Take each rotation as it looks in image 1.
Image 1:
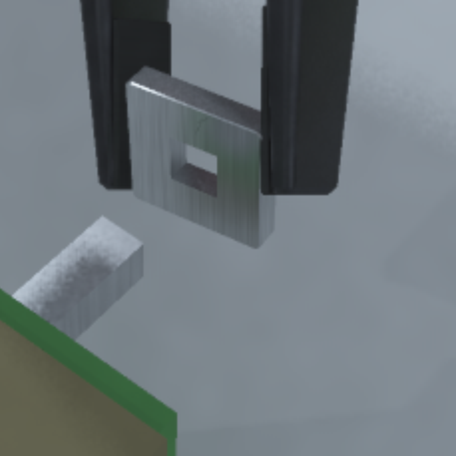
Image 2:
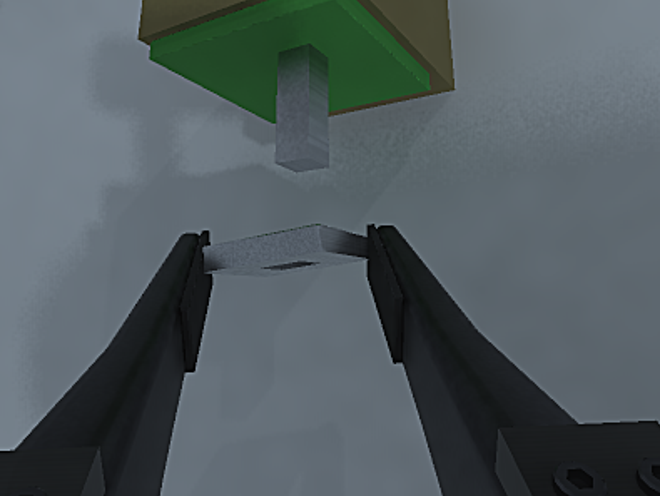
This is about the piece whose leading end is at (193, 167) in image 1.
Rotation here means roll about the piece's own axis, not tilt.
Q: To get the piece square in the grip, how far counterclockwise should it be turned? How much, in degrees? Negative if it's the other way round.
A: 27

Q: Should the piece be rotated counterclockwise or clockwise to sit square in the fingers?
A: counterclockwise
